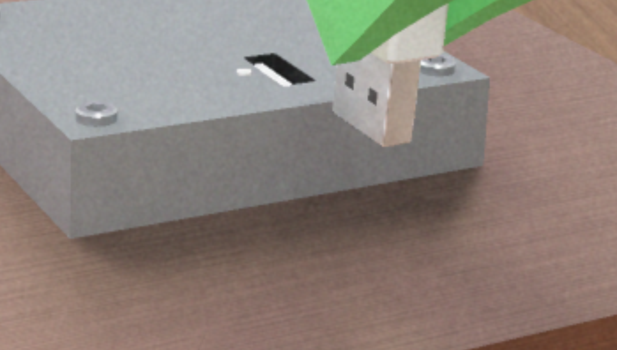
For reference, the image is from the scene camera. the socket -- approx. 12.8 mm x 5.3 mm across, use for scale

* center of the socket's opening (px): (279, 69)
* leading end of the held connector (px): (371, 127)
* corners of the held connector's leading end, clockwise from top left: (331, 112), (359, 107), (412, 143), (382, 148)
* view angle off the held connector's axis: 67.2°
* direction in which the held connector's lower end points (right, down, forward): [-0.11, 0.95, 0.29]
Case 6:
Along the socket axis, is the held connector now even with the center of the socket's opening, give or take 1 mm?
yes
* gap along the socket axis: 0.5 mm
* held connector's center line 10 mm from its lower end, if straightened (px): (375, 53)
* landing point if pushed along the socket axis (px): (370, 131)
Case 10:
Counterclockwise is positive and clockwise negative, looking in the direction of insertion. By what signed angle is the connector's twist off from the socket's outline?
+4.3°
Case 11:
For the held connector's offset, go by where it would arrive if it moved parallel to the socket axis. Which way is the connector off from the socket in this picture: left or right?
right
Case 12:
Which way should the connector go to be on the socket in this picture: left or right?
left
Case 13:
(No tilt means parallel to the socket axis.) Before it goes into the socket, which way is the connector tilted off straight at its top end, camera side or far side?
Camera side
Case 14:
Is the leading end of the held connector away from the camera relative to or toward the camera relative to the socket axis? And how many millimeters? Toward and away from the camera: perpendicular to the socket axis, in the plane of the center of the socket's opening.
toward, 22.3 mm
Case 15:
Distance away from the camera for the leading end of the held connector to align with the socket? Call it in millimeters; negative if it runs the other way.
+22.3
